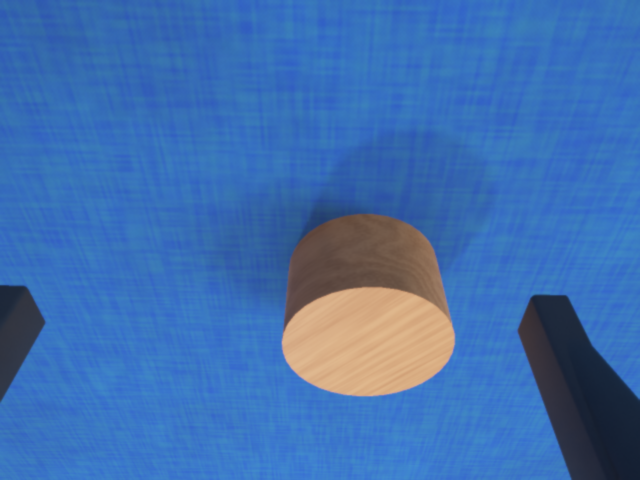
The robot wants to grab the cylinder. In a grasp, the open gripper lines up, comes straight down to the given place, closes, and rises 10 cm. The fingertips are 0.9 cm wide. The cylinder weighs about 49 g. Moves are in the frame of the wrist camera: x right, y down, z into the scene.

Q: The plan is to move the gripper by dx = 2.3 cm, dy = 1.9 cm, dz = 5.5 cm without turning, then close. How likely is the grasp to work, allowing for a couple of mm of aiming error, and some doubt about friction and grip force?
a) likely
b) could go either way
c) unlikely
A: b

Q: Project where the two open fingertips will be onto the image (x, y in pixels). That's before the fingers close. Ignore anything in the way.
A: [208, 342] and [524, 348]

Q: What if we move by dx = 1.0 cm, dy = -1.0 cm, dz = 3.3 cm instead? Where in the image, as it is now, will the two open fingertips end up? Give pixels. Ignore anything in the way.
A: [140, 252] and [509, 259]

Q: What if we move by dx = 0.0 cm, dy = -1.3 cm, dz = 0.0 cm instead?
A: [38, 243] and [522, 251]
